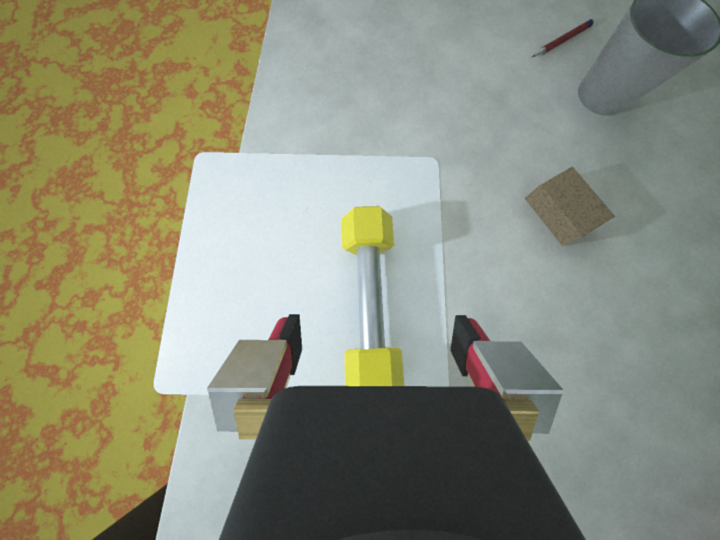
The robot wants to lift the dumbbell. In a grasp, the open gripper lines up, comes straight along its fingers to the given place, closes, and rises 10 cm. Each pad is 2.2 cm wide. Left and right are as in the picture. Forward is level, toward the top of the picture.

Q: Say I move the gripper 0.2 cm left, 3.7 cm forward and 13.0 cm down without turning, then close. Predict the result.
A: It's held firmly, and lifts cleanly.

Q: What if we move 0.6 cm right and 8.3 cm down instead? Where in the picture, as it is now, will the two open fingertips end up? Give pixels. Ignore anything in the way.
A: (327, 335) and (429, 335)

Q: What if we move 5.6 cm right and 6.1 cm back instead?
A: (402, 450) and (568, 451)
